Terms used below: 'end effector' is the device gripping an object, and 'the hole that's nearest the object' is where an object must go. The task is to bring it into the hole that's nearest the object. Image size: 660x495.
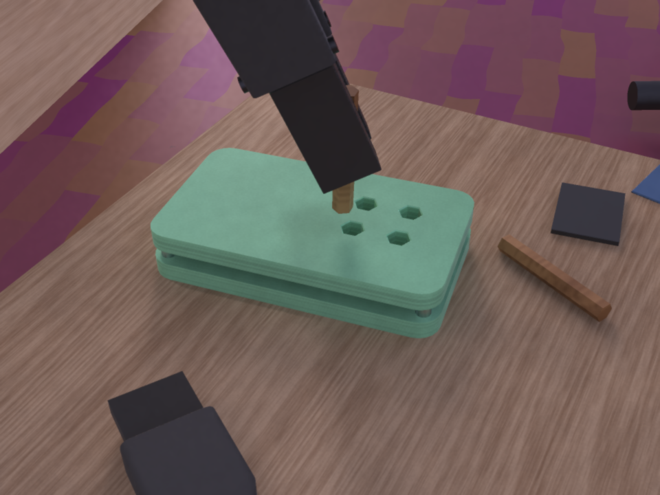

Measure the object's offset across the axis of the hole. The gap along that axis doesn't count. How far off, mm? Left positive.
3.3 mm
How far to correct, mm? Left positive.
-3.3 mm
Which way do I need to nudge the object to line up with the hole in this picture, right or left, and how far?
Right, 3.3 mm
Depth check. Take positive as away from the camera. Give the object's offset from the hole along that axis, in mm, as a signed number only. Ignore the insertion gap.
+2.1
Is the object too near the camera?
No
